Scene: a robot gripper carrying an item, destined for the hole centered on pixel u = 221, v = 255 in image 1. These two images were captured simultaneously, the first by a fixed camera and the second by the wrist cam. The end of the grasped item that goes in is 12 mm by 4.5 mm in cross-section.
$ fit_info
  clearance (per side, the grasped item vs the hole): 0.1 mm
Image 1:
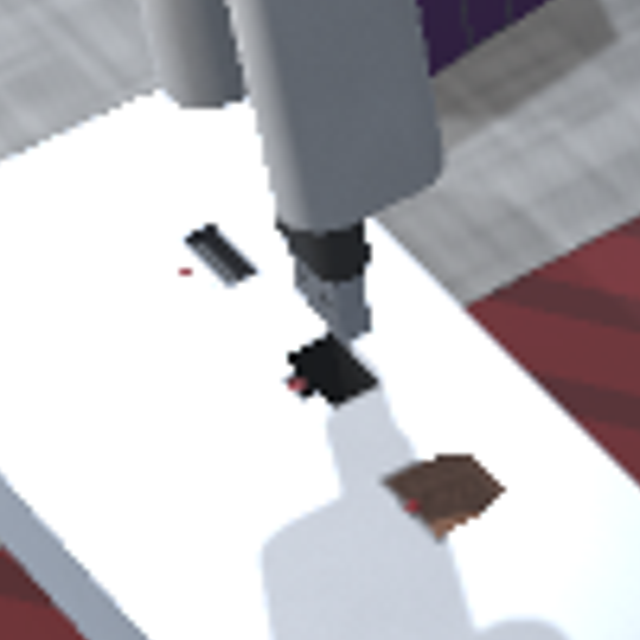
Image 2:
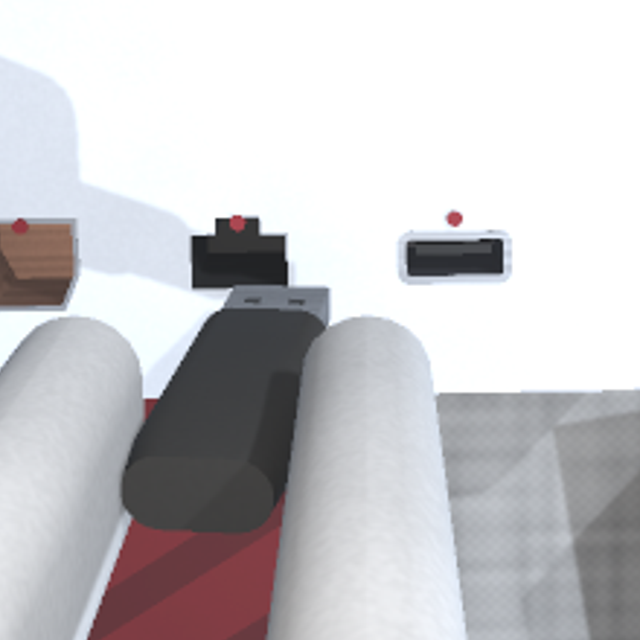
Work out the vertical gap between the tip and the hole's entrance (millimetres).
3.6 mm
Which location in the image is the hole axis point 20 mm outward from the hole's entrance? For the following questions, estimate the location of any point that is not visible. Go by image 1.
(194, 138)
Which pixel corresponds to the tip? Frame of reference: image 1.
(334, 311)
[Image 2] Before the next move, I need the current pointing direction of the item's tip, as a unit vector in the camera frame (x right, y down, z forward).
[0.09, -0.21, 0.97]
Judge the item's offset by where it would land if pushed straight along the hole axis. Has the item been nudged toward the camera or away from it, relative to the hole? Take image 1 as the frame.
Toward it
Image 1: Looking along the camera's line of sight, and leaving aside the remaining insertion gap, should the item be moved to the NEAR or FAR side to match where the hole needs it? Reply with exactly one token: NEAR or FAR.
FAR
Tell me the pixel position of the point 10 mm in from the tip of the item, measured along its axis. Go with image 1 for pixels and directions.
(326, 256)
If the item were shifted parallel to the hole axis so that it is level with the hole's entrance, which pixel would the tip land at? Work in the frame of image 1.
(338, 331)
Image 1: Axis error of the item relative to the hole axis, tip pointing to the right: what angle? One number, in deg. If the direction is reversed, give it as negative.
-2
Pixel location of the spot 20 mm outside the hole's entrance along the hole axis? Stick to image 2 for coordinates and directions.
(467, 314)
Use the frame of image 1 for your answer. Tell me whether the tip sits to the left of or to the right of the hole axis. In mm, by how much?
right, 12.3 mm
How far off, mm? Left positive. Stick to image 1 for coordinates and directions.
-12.3 mm
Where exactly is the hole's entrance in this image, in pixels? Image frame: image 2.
(454, 257)
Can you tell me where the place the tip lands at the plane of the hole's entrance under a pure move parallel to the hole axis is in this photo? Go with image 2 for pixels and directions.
(284, 292)
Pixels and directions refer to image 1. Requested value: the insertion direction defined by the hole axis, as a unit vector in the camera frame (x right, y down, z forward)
[-0.03, 0.68, 0.73]
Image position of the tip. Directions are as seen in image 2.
(282, 302)
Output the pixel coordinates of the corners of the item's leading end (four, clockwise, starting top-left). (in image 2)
(234, 283), (330, 286), (330, 320), (235, 317)
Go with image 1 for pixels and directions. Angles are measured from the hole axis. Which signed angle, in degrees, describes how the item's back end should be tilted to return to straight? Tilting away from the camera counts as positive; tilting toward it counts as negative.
+5°
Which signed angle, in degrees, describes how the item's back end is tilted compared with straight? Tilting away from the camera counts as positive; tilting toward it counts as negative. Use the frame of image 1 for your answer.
-5°
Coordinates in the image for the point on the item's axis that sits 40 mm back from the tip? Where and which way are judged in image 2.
(214, 456)
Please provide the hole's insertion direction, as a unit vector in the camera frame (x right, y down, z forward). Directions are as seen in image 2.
[0.00, -0.21, 0.98]
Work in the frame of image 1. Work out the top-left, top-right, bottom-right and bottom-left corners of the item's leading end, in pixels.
(294, 290), (325, 275), (374, 332), (343, 347)
